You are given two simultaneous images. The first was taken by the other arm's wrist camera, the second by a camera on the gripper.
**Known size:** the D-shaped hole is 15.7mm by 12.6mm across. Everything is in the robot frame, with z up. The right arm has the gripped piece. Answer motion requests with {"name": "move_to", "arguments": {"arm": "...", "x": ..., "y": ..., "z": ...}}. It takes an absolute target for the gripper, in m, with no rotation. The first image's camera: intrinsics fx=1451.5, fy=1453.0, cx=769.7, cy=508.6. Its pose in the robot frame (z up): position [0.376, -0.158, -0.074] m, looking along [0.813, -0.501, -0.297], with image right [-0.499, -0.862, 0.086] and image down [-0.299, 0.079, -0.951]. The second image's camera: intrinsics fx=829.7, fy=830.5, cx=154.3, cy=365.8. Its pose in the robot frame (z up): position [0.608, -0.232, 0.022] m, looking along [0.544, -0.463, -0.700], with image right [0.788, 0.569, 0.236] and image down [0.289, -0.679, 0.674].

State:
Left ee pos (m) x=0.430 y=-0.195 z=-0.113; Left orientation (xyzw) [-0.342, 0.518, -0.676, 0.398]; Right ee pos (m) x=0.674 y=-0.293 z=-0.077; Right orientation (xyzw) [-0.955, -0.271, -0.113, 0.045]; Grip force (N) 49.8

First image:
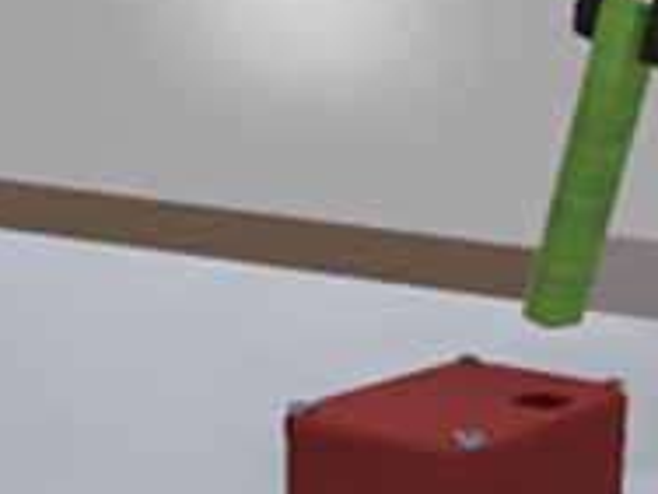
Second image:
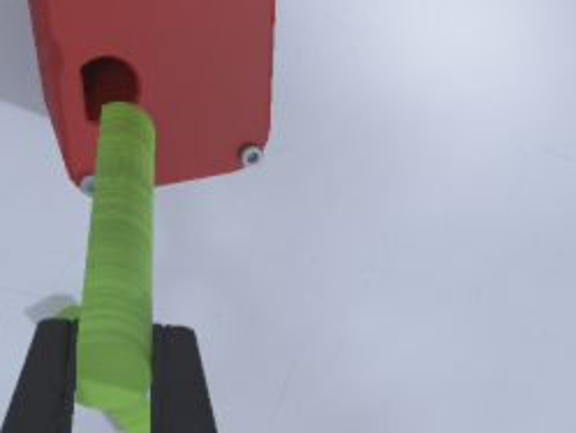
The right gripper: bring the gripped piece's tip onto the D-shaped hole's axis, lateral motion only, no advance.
{"name": "move_to", "arguments": {"arm": "right", "x": 0.674, "y": -0.292, "z": -0.077}}
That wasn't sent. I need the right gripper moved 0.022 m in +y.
{"name": "move_to", "arguments": {"arm": "right", "x": 0.674, "y": -0.271, "z": -0.077}}
